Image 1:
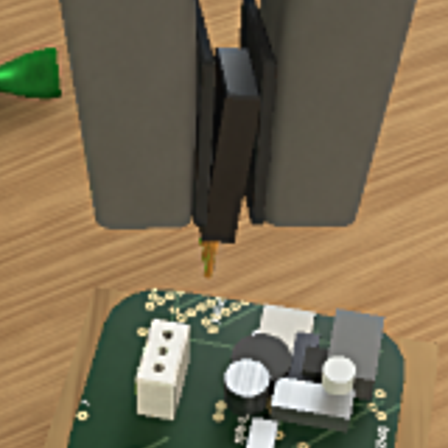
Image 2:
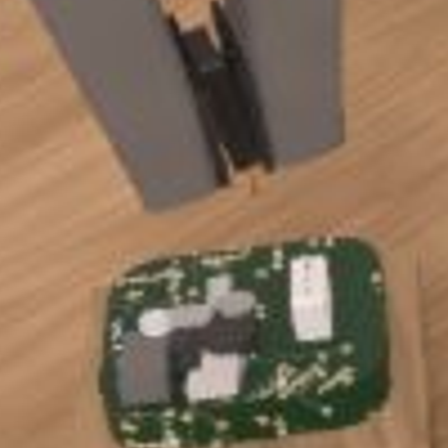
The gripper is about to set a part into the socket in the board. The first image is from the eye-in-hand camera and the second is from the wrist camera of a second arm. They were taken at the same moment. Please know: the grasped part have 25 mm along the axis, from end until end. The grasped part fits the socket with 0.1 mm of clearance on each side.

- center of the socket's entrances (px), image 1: [163, 351]
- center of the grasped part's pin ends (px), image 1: [205, 259]
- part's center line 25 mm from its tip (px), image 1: [237, 72]
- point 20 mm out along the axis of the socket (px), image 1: [160, 240]
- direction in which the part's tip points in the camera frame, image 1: [-0.04, 0.62, 0.78]
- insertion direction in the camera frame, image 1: [0.09, 0.54, 0.84]
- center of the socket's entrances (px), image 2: [307, 278]
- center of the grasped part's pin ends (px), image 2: [251, 181]
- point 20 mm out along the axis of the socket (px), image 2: [286, 165]
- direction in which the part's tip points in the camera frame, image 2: [0.12, 0.73, 0.67]
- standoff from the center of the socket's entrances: 18 mm
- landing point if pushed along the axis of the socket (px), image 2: [271, 282]
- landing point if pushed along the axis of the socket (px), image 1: [203, 358]
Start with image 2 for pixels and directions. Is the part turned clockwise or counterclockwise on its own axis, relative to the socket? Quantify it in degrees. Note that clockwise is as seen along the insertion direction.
counterclockwise, 17°
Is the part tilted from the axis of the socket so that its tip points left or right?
right
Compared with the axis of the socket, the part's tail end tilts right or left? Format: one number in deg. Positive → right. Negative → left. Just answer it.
-7
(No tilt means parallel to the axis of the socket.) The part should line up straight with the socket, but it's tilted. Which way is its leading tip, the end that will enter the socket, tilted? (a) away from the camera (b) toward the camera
a
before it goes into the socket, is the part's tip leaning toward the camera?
no
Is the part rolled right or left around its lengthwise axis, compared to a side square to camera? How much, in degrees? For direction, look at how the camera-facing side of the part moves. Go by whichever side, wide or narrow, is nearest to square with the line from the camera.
Hard to tell from this view: somewhere between 17° left and 21° right. I'd look again from closer, or from another side.
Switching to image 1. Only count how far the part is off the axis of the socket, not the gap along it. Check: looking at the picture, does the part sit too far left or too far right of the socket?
Too far right
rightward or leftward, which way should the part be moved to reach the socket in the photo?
leftward
